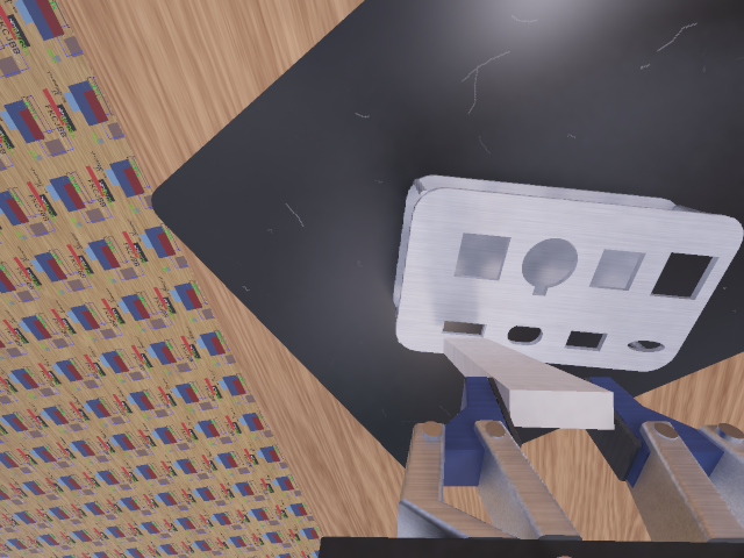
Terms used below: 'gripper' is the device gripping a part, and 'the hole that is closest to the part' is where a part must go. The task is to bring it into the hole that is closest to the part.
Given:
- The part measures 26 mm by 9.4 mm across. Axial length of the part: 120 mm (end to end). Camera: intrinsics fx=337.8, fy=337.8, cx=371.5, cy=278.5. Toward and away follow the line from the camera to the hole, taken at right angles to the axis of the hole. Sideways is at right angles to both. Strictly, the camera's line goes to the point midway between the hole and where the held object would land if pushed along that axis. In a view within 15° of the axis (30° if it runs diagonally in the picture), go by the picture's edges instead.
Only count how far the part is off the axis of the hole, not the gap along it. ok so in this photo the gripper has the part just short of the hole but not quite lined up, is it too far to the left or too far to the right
too far to the left

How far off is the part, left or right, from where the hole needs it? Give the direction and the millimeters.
3.0 mm left

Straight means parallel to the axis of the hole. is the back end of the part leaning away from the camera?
no

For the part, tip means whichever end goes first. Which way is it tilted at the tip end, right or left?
left

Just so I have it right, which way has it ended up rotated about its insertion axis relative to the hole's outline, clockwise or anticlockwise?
Anticlockwise
